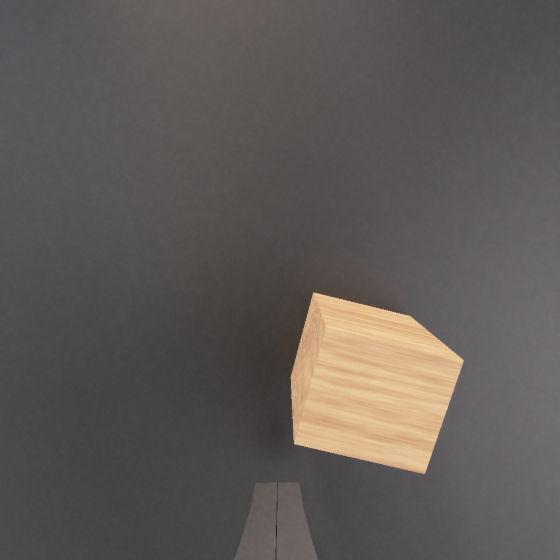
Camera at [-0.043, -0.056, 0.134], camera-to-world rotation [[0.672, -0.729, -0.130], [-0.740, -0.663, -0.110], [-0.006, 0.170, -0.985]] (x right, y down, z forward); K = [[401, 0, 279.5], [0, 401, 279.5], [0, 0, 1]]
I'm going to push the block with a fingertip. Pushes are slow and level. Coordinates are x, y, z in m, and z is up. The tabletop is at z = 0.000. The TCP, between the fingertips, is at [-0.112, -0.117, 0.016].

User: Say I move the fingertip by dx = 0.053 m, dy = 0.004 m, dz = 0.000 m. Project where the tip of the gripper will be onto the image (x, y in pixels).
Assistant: [382, 375]

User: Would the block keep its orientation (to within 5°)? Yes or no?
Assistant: No

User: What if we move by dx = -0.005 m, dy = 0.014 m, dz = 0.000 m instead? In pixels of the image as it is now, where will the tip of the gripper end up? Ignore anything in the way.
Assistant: [236, 480]
